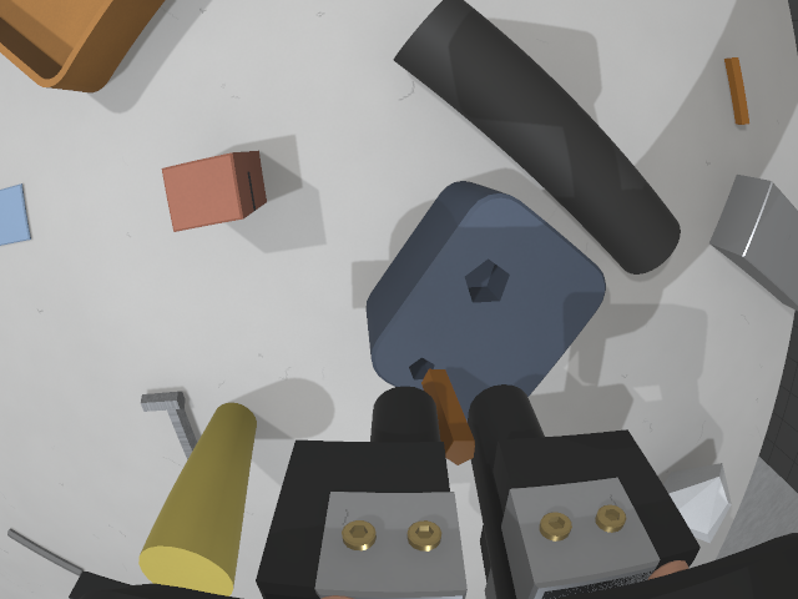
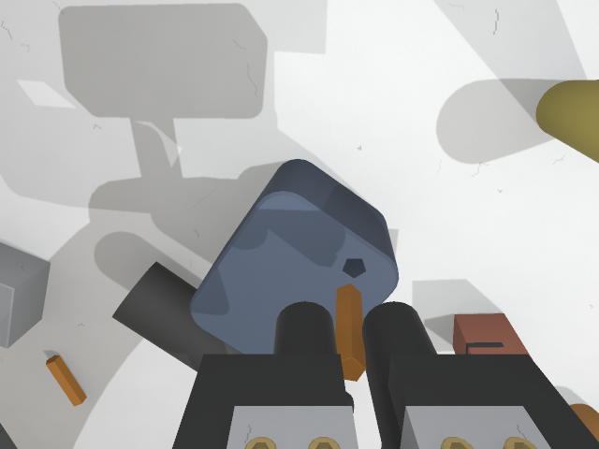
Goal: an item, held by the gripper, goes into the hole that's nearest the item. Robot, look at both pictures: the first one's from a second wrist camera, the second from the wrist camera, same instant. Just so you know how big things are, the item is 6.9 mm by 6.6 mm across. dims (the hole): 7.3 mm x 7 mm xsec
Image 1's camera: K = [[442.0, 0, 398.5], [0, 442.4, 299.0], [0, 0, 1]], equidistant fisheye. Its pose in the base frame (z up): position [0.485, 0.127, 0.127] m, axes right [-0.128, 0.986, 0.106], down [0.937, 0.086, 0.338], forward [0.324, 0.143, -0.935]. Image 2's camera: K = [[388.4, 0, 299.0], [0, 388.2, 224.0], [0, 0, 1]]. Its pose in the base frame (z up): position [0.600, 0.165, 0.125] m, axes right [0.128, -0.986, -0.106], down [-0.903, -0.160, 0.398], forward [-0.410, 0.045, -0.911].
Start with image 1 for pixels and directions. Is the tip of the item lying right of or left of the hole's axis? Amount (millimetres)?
right, 2.6 mm
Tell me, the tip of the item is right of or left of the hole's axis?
right
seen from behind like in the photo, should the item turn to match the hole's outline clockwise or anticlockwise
clockwise
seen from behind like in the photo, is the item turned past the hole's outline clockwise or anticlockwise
anticlockwise
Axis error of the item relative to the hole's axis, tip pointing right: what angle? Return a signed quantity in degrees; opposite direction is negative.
0.0
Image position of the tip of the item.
(435, 379)
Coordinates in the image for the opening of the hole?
(421, 369)
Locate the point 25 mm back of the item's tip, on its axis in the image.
(456, 439)
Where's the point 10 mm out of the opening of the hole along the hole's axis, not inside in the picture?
(427, 388)
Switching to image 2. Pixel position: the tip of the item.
(348, 293)
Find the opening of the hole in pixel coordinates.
(354, 267)
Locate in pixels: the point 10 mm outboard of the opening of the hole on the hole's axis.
(355, 285)
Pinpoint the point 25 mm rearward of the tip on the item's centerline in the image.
(349, 356)
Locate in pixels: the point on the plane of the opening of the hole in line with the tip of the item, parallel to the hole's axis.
(347, 275)
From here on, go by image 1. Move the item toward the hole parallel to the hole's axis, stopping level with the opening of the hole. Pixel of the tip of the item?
(428, 360)
